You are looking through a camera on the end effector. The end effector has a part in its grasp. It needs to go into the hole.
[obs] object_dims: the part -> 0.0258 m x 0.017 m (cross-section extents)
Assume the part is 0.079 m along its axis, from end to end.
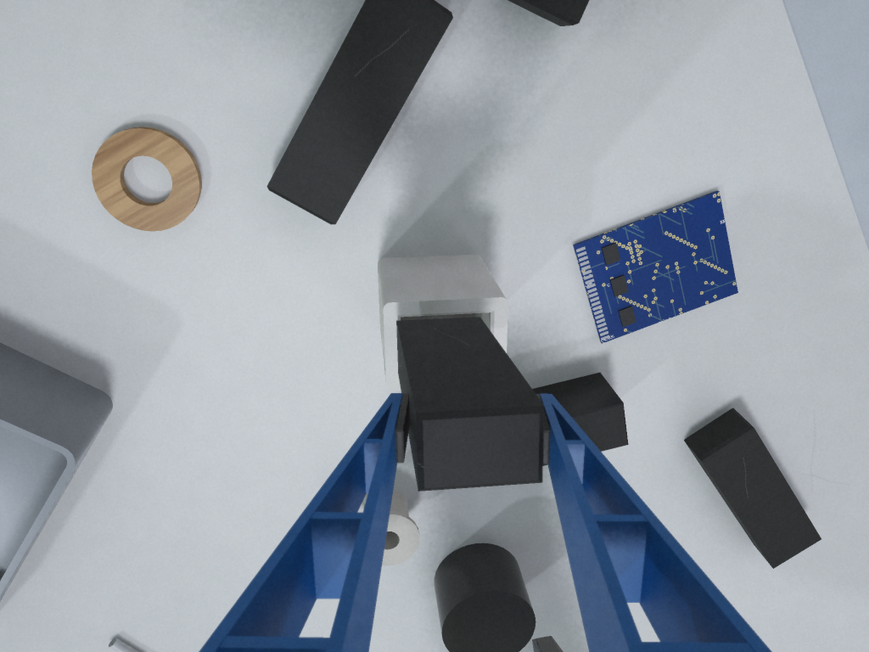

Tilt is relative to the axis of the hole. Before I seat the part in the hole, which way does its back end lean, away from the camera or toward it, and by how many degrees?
Toward the camera, by 8 degrees.
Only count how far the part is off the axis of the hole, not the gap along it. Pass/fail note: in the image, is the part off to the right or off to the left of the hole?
Off to the left
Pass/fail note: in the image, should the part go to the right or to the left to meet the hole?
To the right
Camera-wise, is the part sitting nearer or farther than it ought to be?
nearer
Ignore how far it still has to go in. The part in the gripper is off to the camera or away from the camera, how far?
To the camera, 4.9 mm.
